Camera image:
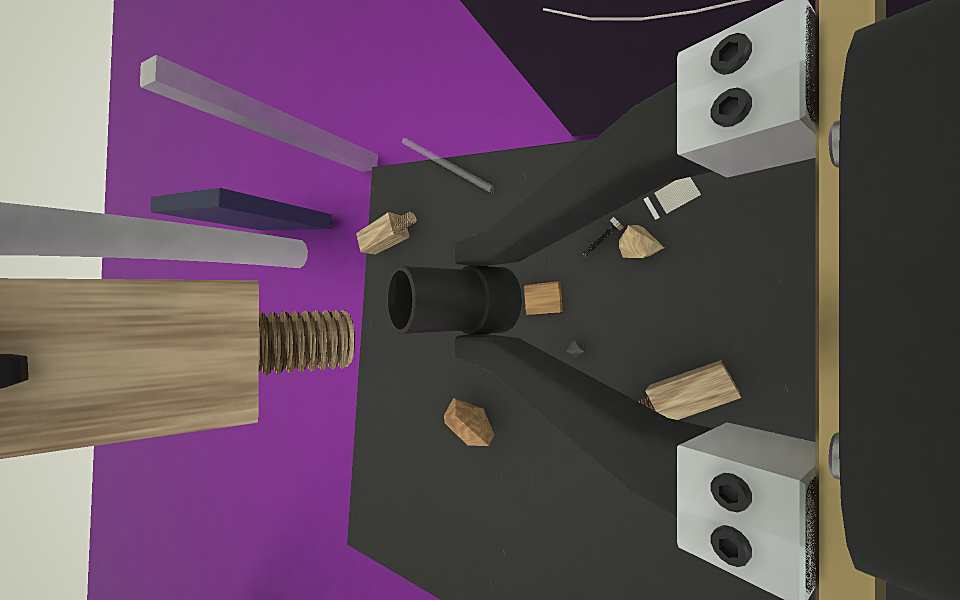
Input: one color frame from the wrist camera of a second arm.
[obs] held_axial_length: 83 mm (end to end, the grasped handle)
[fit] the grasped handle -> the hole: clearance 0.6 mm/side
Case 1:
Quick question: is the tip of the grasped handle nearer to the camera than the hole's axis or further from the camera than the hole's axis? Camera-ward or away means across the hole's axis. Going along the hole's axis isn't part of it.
further
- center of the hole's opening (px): (399, 299)
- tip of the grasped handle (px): (346, 338)
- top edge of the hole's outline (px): (398, 270)
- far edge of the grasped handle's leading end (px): (338, 337)
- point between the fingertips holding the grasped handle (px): (56, 360)
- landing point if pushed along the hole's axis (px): (397, 335)
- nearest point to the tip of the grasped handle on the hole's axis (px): (347, 299)
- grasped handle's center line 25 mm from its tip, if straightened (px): (238, 344)
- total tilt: 1°
